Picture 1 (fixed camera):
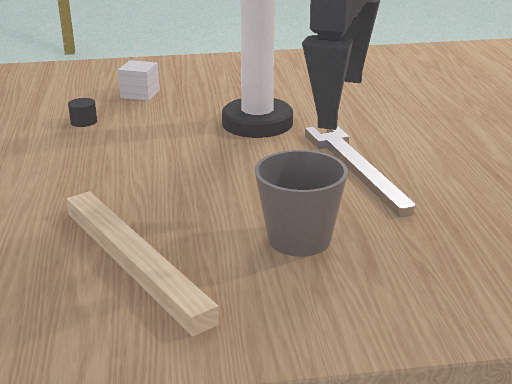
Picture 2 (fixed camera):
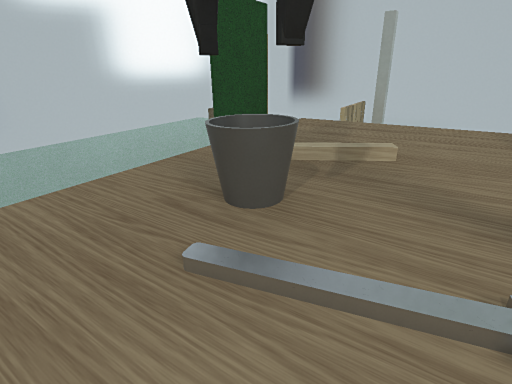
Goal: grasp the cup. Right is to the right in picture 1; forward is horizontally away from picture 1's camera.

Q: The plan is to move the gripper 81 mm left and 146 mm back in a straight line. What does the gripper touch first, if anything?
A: Nothing
